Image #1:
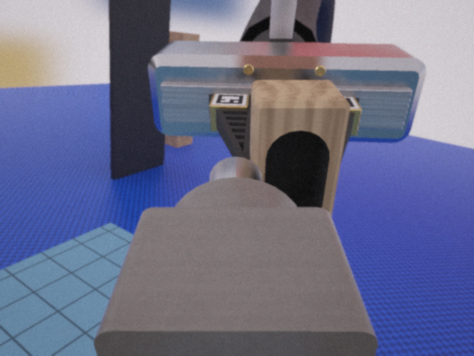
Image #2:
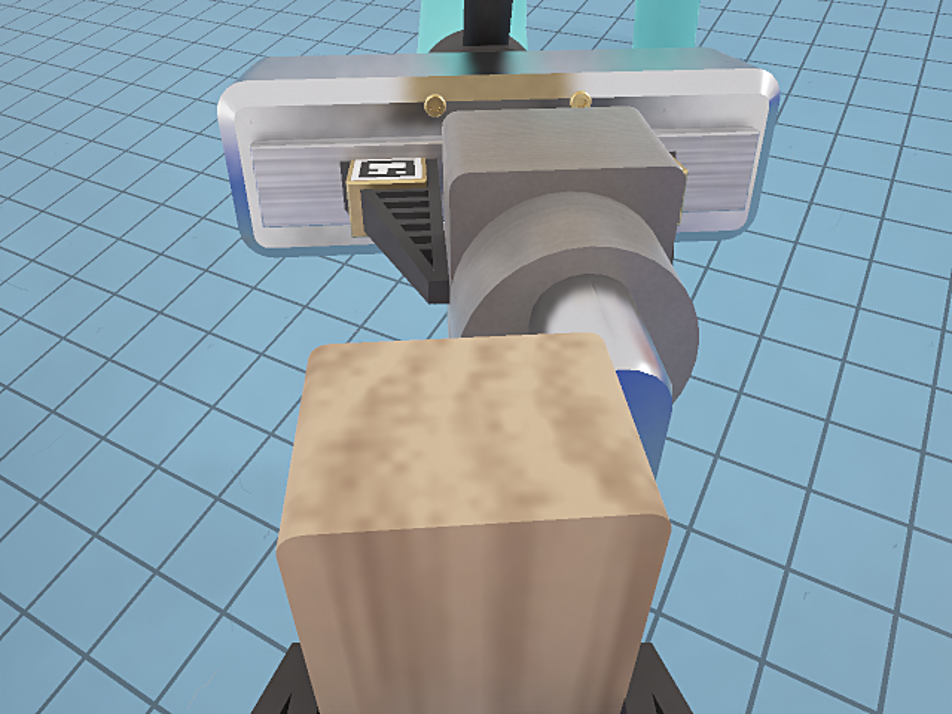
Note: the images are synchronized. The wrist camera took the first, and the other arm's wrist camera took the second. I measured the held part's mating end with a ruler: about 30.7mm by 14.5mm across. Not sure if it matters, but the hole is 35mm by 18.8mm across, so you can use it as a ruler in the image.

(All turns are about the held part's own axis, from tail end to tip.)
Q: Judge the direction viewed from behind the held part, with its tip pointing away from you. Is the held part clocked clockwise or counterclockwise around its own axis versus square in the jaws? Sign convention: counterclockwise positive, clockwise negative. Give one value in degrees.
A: 0
